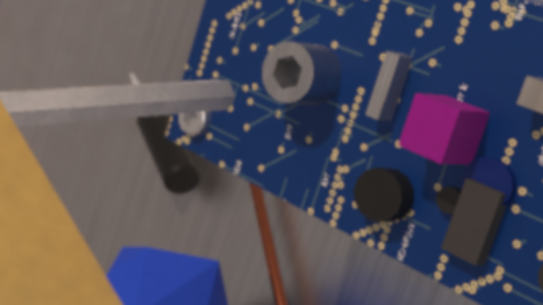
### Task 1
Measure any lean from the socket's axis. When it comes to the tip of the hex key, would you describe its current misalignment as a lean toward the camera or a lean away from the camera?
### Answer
Toward
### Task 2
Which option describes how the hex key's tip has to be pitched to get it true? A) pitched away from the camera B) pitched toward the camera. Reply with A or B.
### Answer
A
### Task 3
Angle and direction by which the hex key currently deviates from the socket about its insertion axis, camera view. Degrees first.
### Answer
16° clockwise
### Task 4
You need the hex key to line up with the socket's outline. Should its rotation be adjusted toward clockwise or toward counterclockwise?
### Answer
It should be adjusted toward counterclockwise.
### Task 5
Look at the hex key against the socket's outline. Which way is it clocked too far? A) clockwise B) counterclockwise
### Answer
A
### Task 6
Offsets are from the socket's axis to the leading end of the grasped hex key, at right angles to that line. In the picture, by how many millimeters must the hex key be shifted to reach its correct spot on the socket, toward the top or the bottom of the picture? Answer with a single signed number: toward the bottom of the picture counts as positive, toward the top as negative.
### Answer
-4 mm
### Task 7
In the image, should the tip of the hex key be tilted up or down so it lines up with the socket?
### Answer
down
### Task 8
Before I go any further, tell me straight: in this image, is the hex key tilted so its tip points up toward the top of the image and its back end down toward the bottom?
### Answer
Yes
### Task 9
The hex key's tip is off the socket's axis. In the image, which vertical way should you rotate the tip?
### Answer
Down
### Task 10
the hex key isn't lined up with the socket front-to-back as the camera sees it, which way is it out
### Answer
back, away from the camera
